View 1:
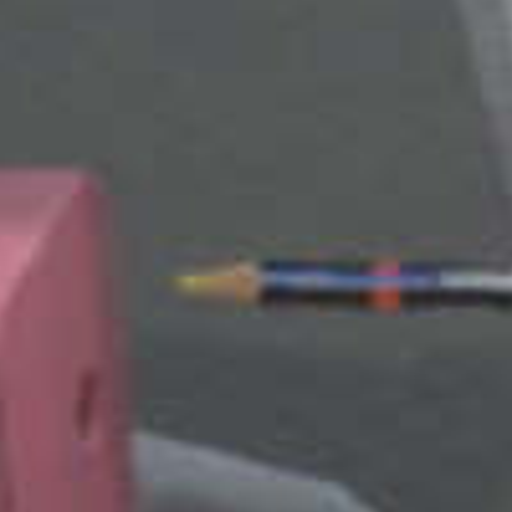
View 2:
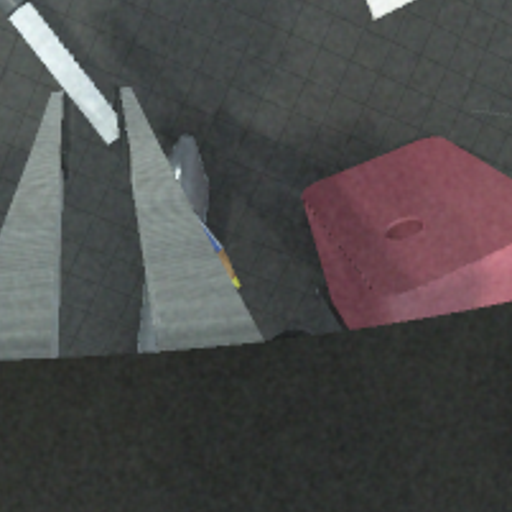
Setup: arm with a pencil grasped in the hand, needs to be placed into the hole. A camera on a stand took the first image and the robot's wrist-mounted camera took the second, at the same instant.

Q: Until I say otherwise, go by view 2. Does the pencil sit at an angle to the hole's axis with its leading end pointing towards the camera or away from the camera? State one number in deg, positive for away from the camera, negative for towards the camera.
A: -6
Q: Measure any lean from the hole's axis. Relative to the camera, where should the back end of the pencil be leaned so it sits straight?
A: Toward the camera
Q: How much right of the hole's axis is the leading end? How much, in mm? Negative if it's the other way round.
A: -43.8
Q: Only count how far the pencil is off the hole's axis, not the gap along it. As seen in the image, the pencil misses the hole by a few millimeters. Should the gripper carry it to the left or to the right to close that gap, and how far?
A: To the right, 43.8 mm
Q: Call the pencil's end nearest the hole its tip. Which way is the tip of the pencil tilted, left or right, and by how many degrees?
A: Right, 20 degrees
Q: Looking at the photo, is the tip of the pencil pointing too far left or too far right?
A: It's pointing too far right.
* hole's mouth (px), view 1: [89, 408]
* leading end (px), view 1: [177, 283]
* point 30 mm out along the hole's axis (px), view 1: [315, 414]
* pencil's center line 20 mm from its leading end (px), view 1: [320, 285]
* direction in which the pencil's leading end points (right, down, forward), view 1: [-0.98, -0.02, -0.19]
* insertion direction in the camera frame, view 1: [-0.99, -0.01, 0.17]
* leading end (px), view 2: [239, 286]
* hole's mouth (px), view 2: [403, 227]
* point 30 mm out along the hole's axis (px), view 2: [375, 119]
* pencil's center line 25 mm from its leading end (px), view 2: [178, 211]
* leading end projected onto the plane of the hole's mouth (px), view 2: [239, 287]
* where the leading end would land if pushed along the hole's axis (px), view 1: [175, 283]
